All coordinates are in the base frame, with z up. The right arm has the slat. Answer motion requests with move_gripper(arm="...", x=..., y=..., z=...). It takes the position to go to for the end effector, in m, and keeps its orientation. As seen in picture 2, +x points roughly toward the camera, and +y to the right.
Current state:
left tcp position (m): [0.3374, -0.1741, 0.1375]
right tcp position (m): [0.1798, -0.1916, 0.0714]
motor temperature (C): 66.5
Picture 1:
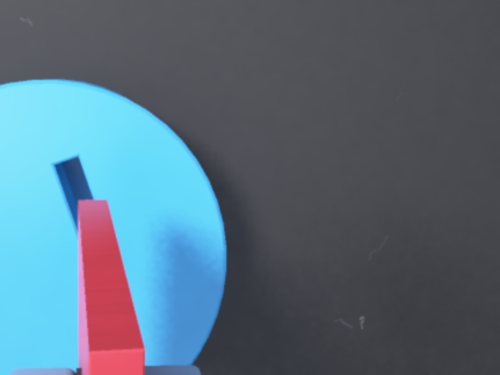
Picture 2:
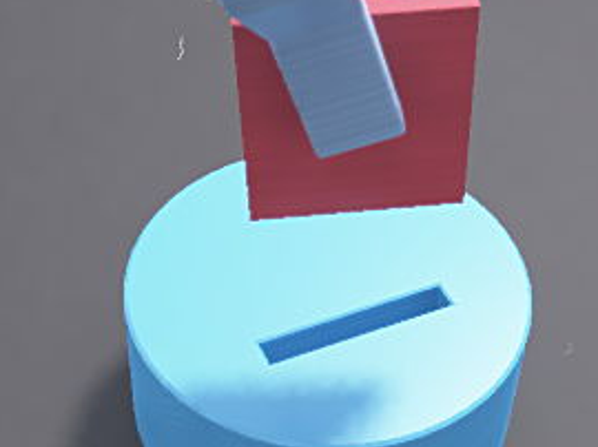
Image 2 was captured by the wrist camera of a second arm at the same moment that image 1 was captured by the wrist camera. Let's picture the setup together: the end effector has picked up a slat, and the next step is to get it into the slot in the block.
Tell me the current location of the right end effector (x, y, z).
[0.1798, -0.1916, 0.0714]

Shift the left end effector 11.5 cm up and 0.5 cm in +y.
move_gripper(arm="left", x=0.3374, y=-0.1691, z=0.2525)
